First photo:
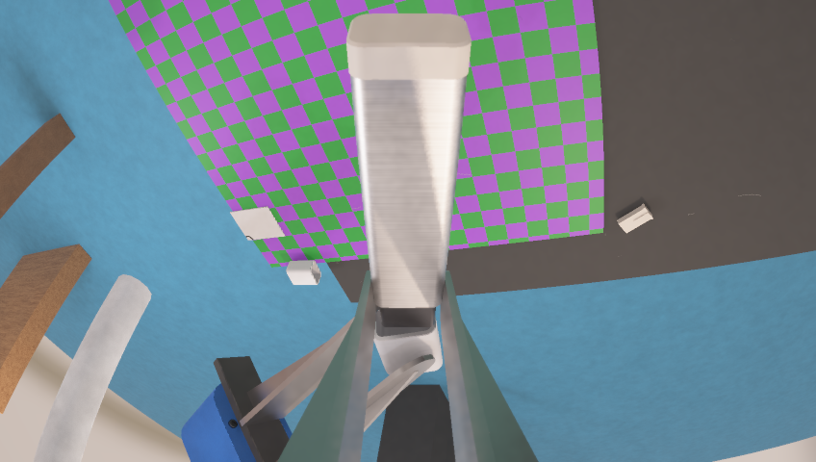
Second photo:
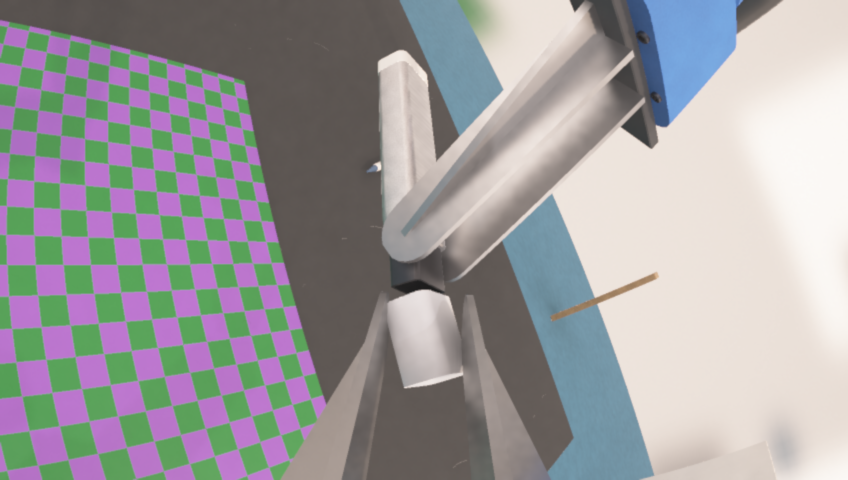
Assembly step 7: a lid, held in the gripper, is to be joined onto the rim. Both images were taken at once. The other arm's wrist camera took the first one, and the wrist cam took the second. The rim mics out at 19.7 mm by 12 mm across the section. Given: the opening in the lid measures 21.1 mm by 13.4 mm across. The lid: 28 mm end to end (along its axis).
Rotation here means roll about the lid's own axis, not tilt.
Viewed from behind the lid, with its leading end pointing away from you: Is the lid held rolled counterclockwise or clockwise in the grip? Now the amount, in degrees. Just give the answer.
counterclockwise, 26.0°

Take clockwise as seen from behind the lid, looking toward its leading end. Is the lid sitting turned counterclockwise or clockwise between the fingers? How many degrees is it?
counterclockwise, 26.0°
